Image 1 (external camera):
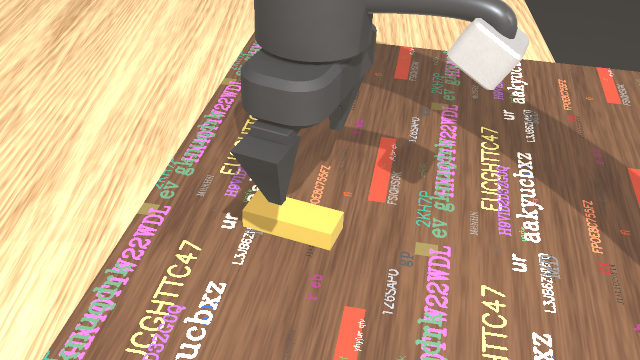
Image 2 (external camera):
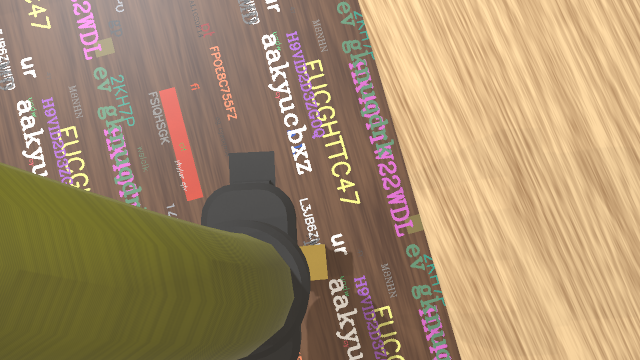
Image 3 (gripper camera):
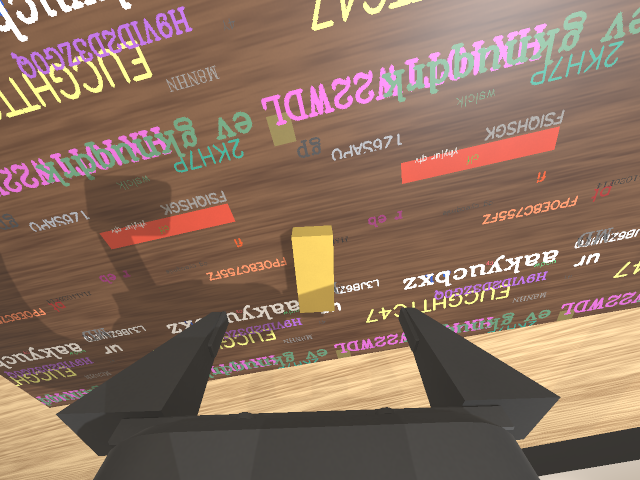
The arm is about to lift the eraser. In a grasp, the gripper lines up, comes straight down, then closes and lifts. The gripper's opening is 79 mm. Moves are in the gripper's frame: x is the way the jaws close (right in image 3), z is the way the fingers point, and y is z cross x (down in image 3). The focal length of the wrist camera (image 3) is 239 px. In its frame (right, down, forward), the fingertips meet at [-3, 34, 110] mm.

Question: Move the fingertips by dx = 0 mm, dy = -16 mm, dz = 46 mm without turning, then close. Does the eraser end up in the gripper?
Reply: Yes.

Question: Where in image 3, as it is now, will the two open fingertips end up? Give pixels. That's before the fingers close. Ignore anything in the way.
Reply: [247, 237] and [379, 235]
